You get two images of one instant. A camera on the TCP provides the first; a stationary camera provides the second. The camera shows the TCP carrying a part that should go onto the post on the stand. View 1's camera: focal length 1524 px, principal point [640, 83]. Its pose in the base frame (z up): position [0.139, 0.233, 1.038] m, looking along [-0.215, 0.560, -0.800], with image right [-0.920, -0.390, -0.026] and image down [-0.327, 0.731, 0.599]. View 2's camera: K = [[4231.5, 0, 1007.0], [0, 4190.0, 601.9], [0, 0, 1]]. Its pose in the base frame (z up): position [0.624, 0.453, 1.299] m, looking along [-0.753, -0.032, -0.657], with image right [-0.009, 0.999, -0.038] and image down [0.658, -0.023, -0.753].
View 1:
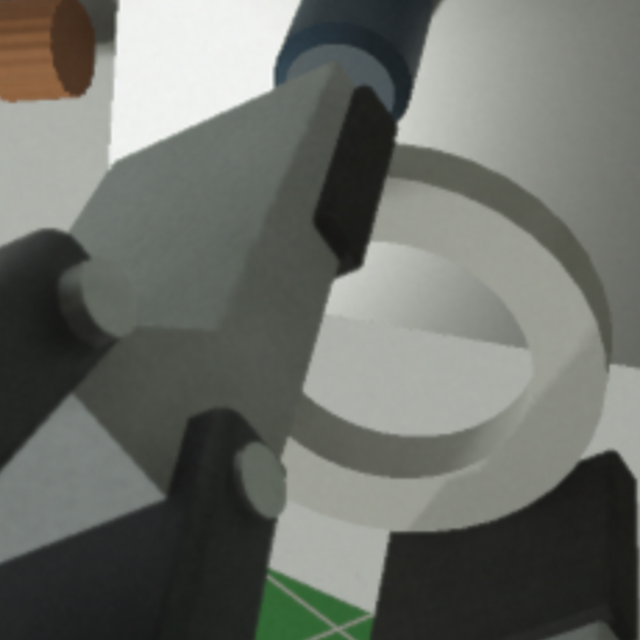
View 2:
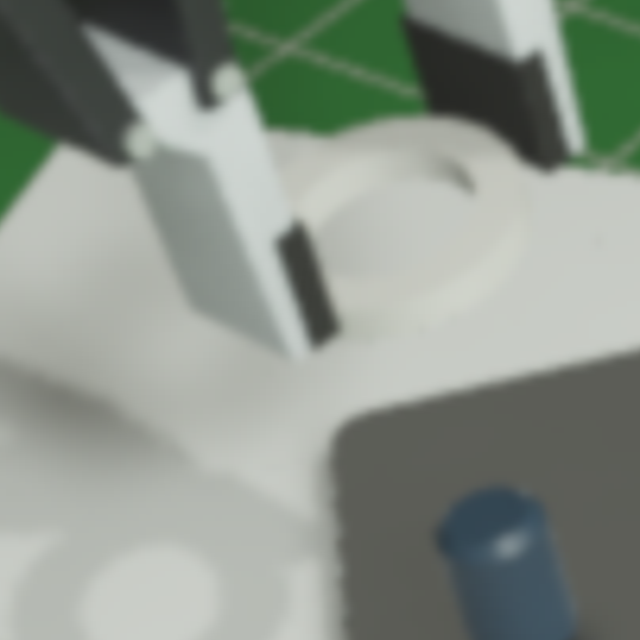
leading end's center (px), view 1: [400, 325]
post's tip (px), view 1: [339, 91]
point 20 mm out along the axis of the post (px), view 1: [309, 182]
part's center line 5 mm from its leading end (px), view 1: [389, 356]
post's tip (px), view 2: [487, 515]
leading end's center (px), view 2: [395, 243]
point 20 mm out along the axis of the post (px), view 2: [455, 416]
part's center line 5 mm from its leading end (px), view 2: [386, 219]
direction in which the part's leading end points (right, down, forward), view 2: [0.17, 0.67, 0.73]
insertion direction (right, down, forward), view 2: [0.15, 0.73, 0.66]
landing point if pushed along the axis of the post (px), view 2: [466, 465]
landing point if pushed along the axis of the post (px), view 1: [449, 97]

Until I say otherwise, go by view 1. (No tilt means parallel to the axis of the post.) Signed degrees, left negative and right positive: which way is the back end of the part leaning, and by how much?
-5°

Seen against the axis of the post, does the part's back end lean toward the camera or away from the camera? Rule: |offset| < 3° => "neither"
neither
